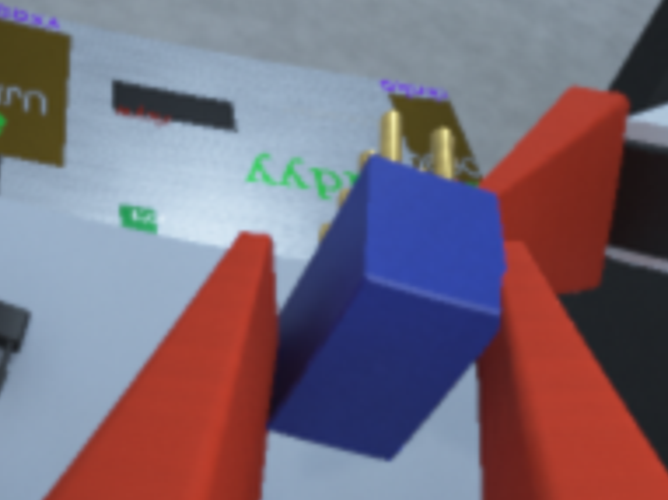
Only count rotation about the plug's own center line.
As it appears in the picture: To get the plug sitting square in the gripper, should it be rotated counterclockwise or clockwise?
counterclockwise

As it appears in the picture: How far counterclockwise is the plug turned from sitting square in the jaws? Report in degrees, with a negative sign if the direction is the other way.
-22

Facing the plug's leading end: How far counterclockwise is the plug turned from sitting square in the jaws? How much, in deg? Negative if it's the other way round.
22

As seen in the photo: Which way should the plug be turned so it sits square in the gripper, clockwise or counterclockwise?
counterclockwise
